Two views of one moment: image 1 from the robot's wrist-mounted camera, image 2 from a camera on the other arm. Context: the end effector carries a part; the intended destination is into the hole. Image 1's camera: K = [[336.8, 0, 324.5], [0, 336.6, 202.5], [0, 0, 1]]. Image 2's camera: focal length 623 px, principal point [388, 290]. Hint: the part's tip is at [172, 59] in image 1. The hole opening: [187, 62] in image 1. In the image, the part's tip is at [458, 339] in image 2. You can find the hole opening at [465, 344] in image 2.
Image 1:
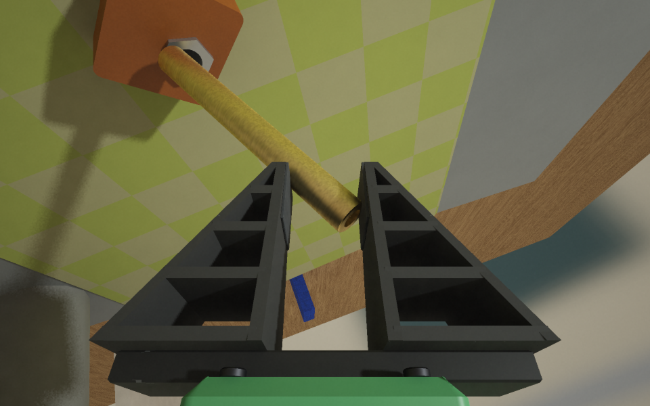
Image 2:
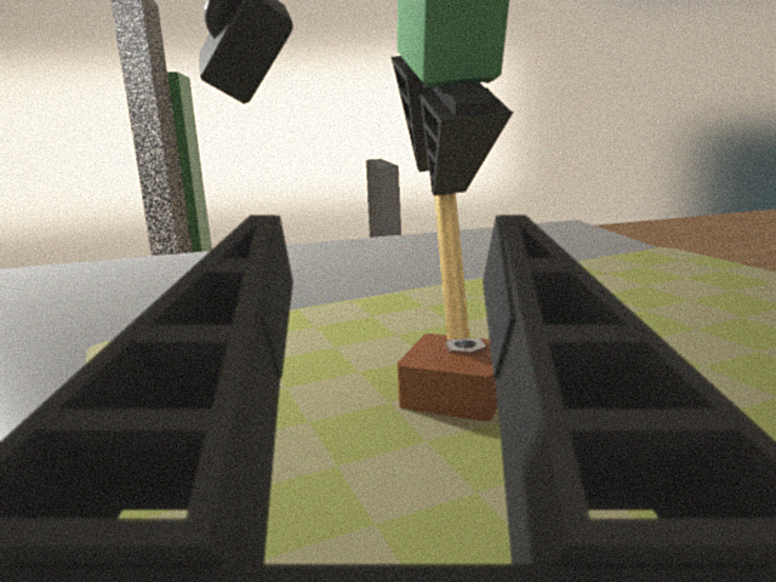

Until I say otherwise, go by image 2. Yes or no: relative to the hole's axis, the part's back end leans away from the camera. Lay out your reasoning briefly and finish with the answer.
If it were straight, the part would be seen about 68° from end-on
It's seen about 92° from end-on
Its back end leans 92 - 68 = 24° away from the camera, so its leading end points towards the camera
Answer: yes
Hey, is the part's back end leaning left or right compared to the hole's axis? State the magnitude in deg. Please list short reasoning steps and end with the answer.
Leading end at [458, 339]
50 mm back along its center line: [449, 246]
If it were straight, that would be at [457, 246]
The difference has a component of 8.2 px left
At about 1.93 px/mm, that's 8.2 / 1.93 = 4.2 mm
Its back end leans asin(4.2 / 50) = 5° that way, so its leading end points right
Answer: left, 5°
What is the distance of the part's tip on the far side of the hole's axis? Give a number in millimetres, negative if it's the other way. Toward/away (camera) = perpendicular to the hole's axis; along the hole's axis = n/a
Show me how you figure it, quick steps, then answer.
Image 2: leading end at [458, 339], hole at [465, 344]
Image 1: leading end at [172, 59], hole at [187, 62]
Let g be the gap along the axis, d the offset away from image 2's camera, and s the offset to the right in image 2
s ≈ -3.7 mm
In image 2 it looks 2.6 mm out along the axis: 0.93 g + 0.37 d = 2.6
In image 1 it looks -5.9 mm across the axis (right is positive): 0.97 d - 0.26 s = -5.9
Solving: g = 5.6 mm, d = -7.1 mm
Answer: -7.1
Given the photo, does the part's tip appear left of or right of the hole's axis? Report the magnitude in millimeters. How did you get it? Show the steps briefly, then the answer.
Leading end at [458, 339], hole at [465, 344]
Gap along the axis ≈ 5.7 mm
Pushed straight in, it lands at [458, 349]
Its miss has a component of 7.0 px left
Scale that way ≈ 1.88 px/mm
Offset = 7.0 / 1.88 = 3.7 mm
Answer: left, 3.7 mm
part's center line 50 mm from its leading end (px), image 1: [245, 124]
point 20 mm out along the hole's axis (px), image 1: [195, 89]
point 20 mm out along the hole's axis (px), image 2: [465, 309]
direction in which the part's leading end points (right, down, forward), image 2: [0.08, 0.99, -0.11]
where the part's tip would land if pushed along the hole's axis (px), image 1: [170, 52]
